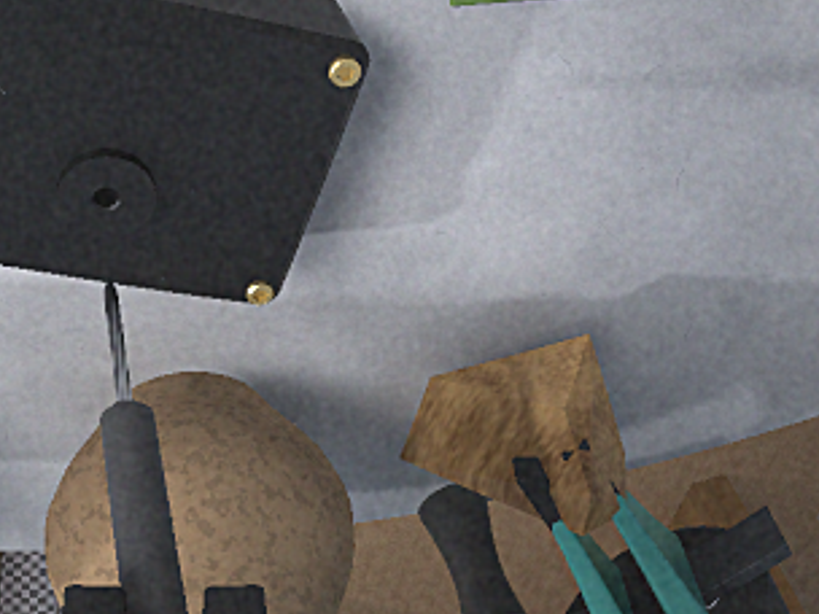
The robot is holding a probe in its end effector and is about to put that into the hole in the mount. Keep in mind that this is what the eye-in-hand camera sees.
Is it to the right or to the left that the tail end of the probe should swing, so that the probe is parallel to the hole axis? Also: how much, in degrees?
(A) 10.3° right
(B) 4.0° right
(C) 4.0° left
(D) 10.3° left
C

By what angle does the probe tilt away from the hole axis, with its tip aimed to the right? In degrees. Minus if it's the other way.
-4.0

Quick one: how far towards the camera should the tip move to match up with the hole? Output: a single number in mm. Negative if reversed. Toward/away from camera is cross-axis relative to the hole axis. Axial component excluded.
-0.9

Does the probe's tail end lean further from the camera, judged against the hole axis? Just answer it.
Yes

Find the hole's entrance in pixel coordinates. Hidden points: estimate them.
(106, 199)

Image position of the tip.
(108, 277)

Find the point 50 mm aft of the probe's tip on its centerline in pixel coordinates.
(143, 533)

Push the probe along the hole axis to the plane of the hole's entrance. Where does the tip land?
(106, 195)

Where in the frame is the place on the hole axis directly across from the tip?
(108, 281)
